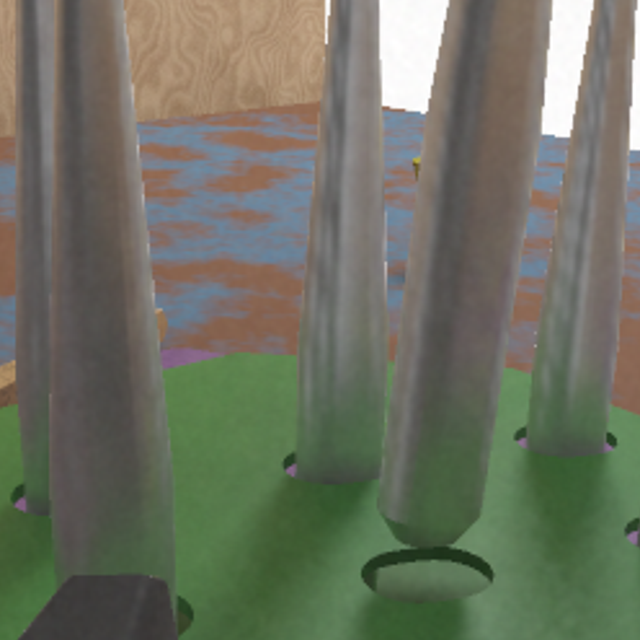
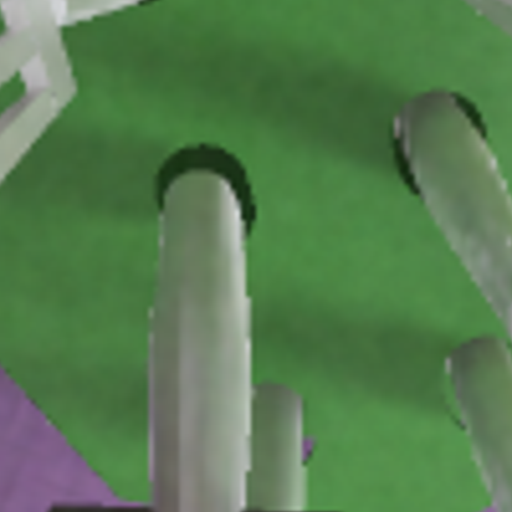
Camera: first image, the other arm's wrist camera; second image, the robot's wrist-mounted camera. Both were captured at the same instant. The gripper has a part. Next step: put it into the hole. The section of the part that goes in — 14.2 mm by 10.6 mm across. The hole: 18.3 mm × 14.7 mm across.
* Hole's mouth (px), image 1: (427, 573)

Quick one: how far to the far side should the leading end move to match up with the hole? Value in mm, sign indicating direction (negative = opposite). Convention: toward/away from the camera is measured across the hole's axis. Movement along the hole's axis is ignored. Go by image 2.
+0.7
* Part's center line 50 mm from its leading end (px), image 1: (479, 155)

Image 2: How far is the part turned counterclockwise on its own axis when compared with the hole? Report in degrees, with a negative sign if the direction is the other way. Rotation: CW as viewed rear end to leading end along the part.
+1
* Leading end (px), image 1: (425, 537)
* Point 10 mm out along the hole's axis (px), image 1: (432, 506)
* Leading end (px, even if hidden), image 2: (203, 206)
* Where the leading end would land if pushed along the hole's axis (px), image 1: (422, 573)
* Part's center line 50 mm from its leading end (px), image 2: (200, 360)

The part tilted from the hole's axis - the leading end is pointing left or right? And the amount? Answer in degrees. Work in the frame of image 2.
Left, 4 degrees
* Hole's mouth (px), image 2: (205, 200)
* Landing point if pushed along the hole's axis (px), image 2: (205, 196)

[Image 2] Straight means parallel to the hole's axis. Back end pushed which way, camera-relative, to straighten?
Toward the camera.

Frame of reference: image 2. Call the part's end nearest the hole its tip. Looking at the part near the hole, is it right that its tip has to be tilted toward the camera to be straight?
No
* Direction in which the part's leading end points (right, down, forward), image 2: [0.02, -0.56, 0.83]

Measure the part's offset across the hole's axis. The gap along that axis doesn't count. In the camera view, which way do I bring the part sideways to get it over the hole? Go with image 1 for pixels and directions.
To the right
